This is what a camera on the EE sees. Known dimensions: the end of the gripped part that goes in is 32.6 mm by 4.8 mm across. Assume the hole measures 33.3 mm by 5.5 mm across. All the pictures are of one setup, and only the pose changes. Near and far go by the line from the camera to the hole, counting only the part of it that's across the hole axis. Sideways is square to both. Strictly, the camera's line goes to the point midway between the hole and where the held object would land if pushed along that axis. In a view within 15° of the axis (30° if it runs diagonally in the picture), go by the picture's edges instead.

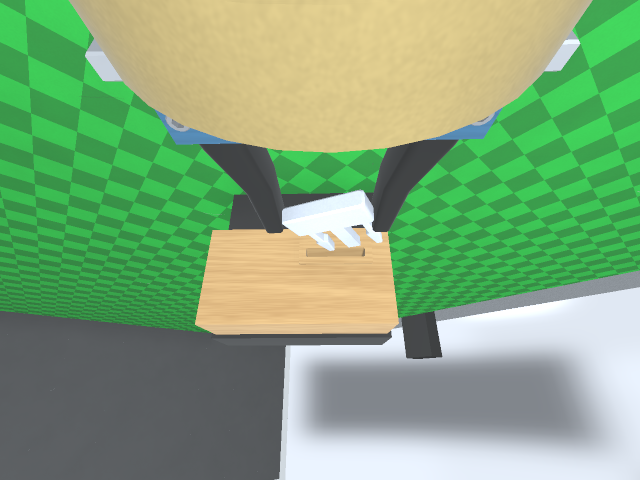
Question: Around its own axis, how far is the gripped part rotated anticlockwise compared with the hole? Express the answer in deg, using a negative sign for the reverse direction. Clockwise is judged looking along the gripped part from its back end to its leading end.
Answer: 0.0
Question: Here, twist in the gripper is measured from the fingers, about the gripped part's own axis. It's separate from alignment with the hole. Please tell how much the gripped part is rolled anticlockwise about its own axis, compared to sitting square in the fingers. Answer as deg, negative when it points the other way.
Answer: 1.2
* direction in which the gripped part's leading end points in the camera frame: [0.41, 0.32, 0.85]

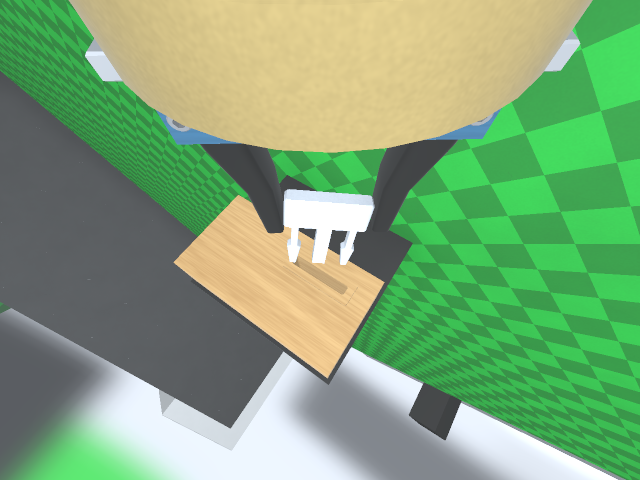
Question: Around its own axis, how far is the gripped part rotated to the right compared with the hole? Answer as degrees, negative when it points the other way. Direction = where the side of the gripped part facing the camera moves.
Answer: 34.2
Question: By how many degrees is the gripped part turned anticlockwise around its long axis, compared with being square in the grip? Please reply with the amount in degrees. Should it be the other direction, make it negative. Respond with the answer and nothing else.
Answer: 0.7
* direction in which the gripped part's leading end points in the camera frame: [-0.11, 0.61, 0.79]

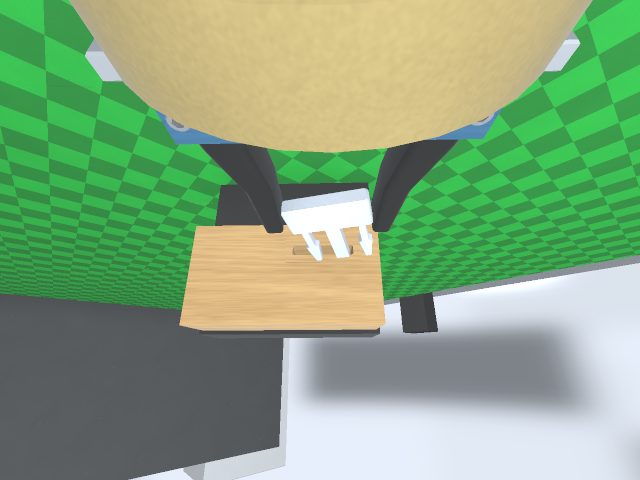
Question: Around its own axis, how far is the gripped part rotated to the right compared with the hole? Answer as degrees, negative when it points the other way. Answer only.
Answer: 0.2
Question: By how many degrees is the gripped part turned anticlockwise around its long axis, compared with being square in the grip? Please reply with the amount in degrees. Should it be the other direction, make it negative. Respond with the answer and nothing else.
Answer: -0.9
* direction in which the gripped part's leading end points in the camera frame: [0.25, 0.51, 0.82]

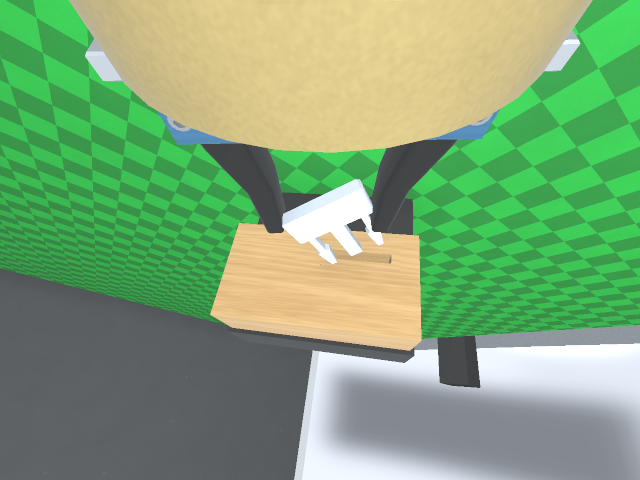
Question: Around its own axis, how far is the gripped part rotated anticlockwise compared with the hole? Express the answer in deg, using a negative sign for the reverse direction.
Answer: 20.1
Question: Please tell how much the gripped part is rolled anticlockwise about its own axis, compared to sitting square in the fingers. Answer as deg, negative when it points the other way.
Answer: 11.7
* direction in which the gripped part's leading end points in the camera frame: [0.43, 0.45, 0.78]

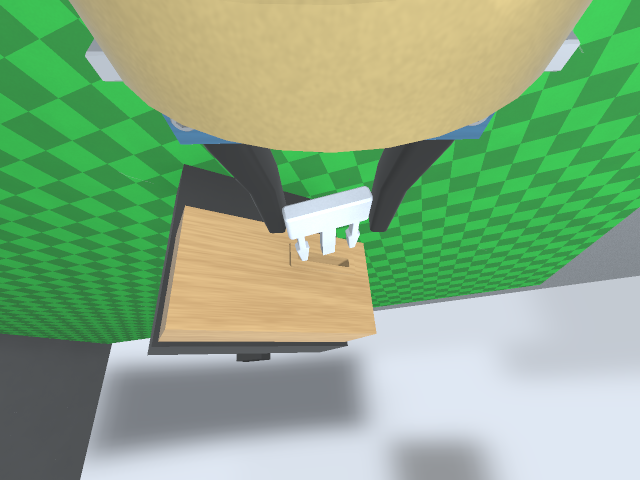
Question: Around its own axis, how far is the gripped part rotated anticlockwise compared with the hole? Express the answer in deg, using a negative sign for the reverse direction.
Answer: 12.3
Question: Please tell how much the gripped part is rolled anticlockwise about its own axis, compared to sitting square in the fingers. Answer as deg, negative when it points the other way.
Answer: 16.2
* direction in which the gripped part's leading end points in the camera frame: [0.02, 0.45, 0.89]

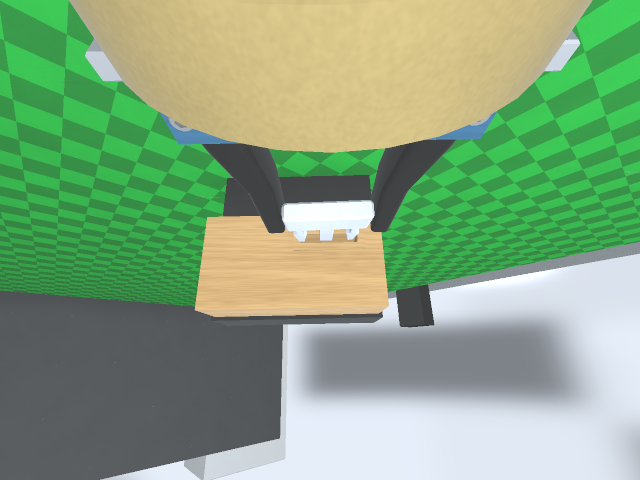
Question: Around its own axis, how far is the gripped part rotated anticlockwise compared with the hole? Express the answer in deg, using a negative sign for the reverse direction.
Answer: 1.3
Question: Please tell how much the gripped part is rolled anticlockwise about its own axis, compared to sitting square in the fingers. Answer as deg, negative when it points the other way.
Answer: 2.0
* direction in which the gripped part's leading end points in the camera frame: [0.00, 0.22, 0.98]

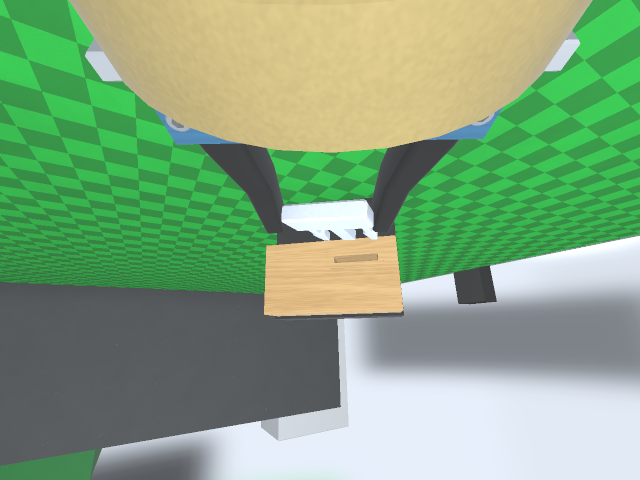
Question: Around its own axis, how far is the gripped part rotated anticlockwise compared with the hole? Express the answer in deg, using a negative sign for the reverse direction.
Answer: -5.7
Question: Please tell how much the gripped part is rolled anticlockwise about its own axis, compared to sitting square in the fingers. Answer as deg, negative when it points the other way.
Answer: -3.7
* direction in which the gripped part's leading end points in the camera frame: [0.35, 0.21, 0.91]
